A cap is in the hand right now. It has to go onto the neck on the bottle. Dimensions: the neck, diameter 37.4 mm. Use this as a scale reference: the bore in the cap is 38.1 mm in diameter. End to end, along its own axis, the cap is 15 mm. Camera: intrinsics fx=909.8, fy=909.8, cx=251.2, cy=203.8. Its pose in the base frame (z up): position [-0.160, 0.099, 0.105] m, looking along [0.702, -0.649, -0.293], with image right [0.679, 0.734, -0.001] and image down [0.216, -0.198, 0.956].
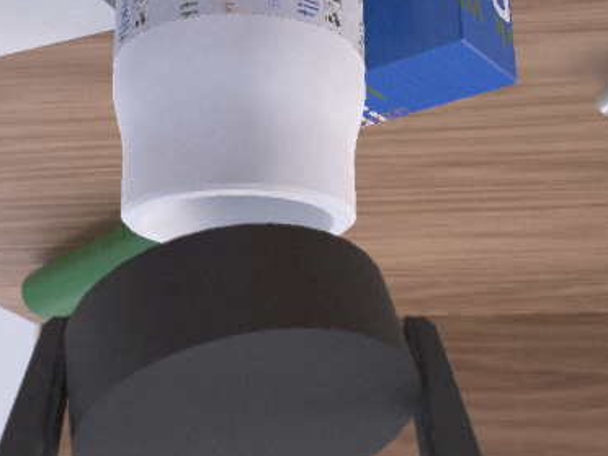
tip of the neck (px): [238, 224]
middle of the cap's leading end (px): [228, 328]
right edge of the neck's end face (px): [350, 224]
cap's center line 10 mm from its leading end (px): [243, 395]
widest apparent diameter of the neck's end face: 226 px
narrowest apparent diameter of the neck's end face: 62 px
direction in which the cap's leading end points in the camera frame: [-0.19, -0.73, 0.65]
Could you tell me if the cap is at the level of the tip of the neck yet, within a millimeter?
no
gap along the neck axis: 20.4 mm
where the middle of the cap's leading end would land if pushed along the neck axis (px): [230, 178]
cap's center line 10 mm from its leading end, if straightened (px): [228, 407]
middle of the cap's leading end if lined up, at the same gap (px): [237, 352]
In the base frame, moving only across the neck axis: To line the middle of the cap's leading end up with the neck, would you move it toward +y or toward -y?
-y
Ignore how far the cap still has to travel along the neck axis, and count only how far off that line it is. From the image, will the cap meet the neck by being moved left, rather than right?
No
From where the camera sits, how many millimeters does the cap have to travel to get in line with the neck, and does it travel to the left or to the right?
1.3 mm, to the right
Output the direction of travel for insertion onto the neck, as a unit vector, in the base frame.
[0.00, 0.00, -1.00]
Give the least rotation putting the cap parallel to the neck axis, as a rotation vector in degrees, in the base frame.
[25, 10, 0]
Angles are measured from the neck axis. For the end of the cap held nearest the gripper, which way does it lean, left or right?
right
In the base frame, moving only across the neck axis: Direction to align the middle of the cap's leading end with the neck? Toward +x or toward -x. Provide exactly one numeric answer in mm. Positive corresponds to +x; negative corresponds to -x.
17.2
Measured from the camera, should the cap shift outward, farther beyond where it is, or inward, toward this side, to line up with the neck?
Outward
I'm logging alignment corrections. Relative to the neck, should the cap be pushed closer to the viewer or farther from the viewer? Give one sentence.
It should be pushed farther from the viewer.
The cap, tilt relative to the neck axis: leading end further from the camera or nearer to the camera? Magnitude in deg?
further, 25°
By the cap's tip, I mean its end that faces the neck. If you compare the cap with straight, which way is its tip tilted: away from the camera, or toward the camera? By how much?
Away from the camera, 25 degrees
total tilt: 27°
